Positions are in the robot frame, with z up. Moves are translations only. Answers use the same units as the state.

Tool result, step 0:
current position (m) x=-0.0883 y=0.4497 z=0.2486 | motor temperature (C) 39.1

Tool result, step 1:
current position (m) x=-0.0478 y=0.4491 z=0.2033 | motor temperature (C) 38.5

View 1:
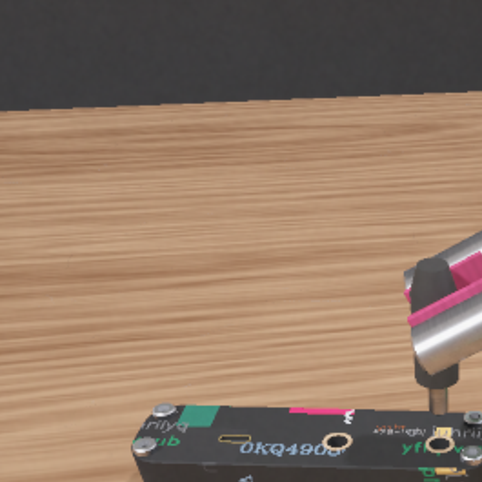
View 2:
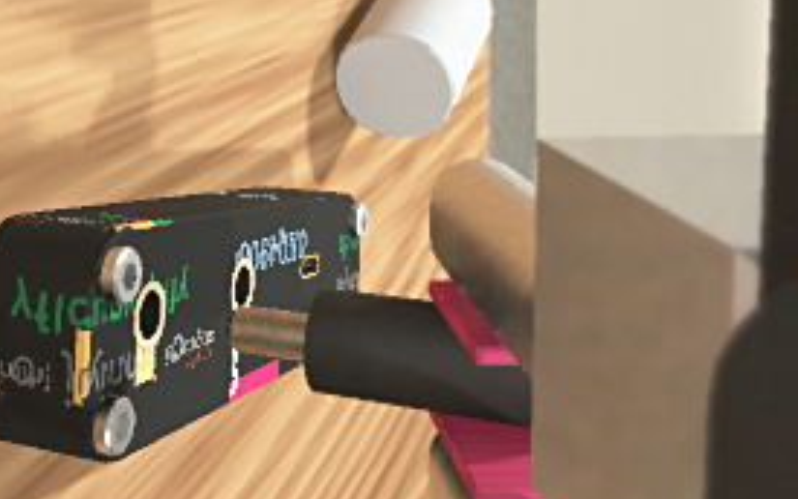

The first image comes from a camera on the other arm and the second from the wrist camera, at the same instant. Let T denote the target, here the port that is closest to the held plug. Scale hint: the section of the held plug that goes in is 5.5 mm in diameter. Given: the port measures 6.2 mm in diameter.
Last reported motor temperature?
38.5 C

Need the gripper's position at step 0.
x=-0.0883 y=0.4497 z=0.2486

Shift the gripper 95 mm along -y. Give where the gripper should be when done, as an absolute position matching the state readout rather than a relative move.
x=-0.0478 y=0.3541 z=0.2033
